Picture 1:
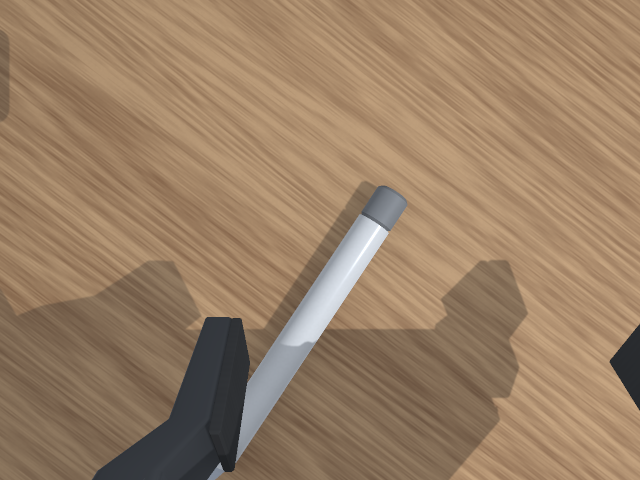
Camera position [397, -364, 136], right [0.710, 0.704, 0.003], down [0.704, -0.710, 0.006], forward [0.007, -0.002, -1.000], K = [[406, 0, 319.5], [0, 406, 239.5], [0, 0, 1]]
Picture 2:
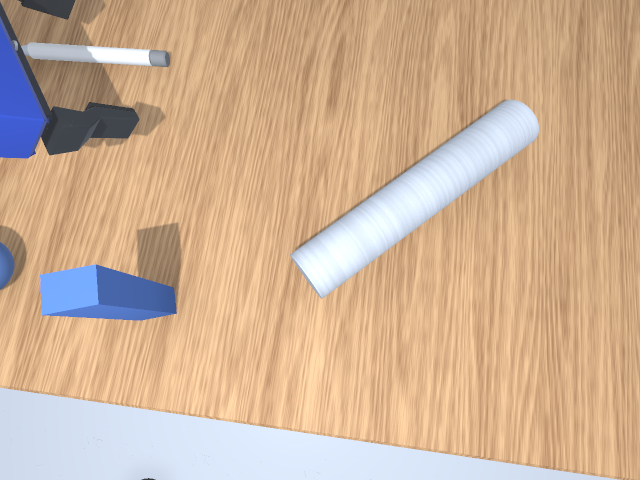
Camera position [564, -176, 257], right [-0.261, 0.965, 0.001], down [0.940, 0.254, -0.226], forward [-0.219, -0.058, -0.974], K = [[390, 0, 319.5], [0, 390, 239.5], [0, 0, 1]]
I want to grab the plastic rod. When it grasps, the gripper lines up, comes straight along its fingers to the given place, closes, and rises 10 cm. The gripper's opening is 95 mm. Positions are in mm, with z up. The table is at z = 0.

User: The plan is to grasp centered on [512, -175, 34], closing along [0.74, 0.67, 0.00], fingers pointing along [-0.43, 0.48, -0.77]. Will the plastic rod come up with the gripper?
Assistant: No.
